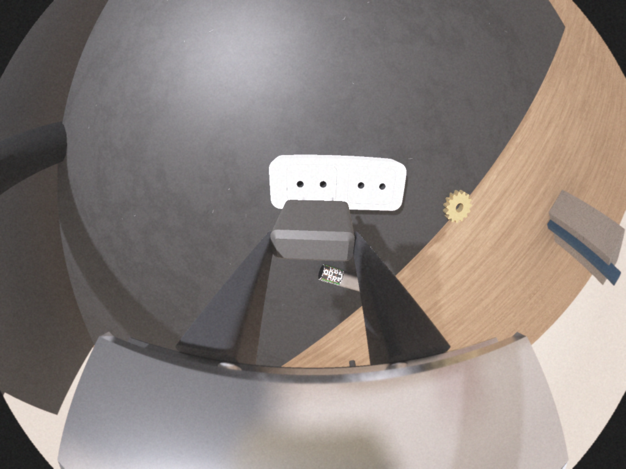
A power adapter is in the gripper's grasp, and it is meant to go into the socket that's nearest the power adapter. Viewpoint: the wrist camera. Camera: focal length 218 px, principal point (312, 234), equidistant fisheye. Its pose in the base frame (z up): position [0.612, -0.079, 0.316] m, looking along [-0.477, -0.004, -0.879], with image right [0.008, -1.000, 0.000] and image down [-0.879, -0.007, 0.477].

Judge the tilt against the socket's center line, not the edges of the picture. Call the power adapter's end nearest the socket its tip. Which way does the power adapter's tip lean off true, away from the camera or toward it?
Toward
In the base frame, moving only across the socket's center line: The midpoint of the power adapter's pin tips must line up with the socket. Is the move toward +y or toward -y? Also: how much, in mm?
+y, 4 mm
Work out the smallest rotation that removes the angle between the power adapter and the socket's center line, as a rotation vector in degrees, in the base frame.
[4, 3, 0]
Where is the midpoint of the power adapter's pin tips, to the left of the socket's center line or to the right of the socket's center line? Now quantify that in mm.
Right, 4 mm
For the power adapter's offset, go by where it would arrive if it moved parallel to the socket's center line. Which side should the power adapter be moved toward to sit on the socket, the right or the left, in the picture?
left
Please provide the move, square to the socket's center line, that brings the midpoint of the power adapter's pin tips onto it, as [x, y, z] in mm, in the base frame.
[-0.3, 4.5, 0.0]
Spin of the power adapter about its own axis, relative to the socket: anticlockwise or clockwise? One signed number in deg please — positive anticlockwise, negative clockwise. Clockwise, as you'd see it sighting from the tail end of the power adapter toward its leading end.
0
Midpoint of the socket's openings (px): (311, 184)
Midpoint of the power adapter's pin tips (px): (318, 199)
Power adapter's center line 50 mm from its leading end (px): (312, 240)
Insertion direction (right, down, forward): [0.00, -0.48, 0.88]
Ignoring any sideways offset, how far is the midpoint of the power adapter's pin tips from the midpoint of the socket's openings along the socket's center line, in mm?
Hard to tell from this far: roughly 34 to 54 mm. A closer look would help.
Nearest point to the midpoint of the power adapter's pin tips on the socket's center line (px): (311, 200)
